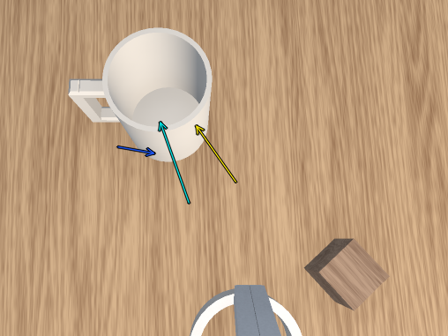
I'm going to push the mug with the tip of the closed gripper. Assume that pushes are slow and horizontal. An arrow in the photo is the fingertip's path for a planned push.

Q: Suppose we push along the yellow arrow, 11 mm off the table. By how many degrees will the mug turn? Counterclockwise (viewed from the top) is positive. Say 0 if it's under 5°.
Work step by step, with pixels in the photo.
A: The push goes from (235, 182) to (196, 126).
In the photo, it goes mostly up.
The center of mass is at (156, 107). Projected to the push's height, it's at (160, 119).
The push's line passes right of the center of mass.
Pushing up, right of the center of mass, turns it counterclockwise.
Answer: 12
